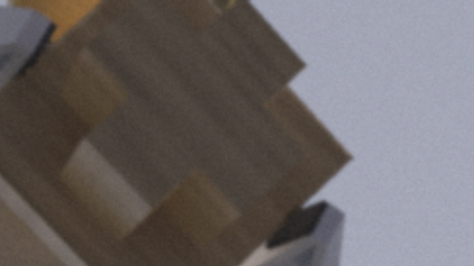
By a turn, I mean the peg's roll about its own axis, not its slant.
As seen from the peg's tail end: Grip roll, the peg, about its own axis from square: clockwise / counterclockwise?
Counterclockwise
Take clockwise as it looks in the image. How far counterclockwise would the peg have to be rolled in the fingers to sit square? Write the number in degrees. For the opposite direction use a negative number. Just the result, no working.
16
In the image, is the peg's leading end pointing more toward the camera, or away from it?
Toward
